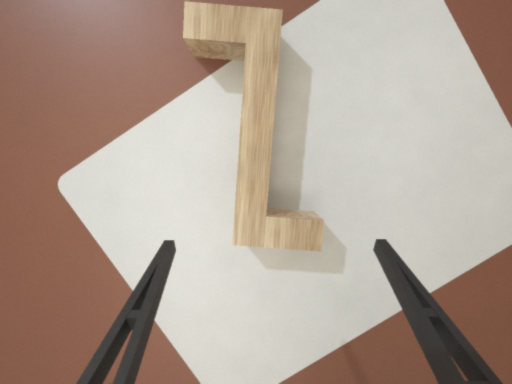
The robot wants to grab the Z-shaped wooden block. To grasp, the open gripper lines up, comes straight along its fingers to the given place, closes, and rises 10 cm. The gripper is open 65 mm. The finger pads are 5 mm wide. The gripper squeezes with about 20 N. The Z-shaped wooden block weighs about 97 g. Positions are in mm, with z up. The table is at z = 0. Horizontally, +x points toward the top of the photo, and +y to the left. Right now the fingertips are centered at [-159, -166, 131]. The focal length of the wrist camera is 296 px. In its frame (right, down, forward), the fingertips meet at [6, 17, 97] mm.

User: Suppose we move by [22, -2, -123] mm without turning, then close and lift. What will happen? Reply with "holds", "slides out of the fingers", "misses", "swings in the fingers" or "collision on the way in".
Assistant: holds
